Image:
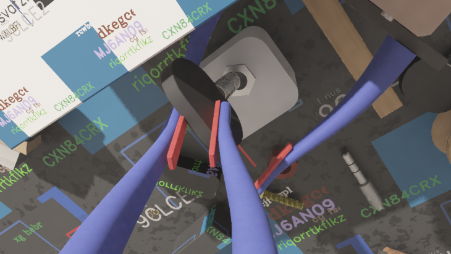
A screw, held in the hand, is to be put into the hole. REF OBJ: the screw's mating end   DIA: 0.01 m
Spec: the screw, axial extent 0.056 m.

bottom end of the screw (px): (231, 81)
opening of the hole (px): (237, 81)
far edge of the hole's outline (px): (235, 89)
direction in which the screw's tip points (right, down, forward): [0.19, -0.38, 0.90]
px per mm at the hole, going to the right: 1.8
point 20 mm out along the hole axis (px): (234, 94)
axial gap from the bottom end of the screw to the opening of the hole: 8 mm
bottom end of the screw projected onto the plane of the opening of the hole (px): (233, 76)
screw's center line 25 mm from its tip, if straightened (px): (225, 99)
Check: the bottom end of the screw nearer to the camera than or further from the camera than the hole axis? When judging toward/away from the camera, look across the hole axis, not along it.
nearer
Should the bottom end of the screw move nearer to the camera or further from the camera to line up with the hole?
further
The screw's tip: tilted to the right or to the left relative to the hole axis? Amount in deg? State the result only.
right, 10°
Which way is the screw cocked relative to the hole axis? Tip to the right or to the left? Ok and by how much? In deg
right, 10°
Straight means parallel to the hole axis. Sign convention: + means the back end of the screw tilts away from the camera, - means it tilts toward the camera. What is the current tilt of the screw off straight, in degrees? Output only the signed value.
-2
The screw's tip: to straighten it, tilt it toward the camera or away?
Toward, by 2°.
